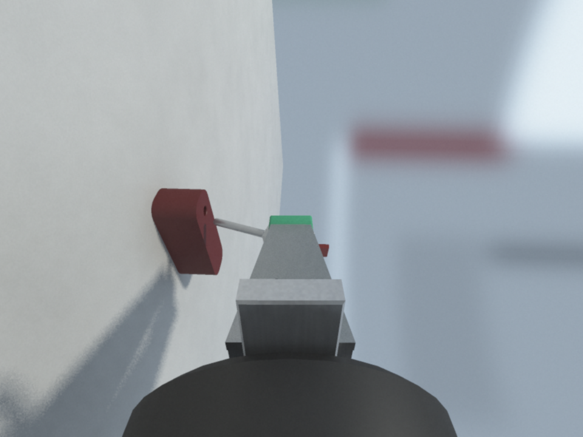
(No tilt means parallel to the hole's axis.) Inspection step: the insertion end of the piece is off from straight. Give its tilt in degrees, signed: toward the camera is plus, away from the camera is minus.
-19°
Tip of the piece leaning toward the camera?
No
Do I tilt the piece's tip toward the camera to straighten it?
Yes.
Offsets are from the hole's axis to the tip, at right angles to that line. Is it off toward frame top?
No
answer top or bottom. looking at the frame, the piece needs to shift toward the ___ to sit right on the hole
top
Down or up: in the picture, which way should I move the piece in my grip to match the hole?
up
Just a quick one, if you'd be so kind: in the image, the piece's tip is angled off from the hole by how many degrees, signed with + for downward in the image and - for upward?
-11°
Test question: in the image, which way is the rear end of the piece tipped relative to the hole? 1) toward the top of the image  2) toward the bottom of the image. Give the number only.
2
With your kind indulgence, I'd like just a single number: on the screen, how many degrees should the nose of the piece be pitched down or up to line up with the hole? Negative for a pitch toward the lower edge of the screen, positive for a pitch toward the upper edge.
-11°
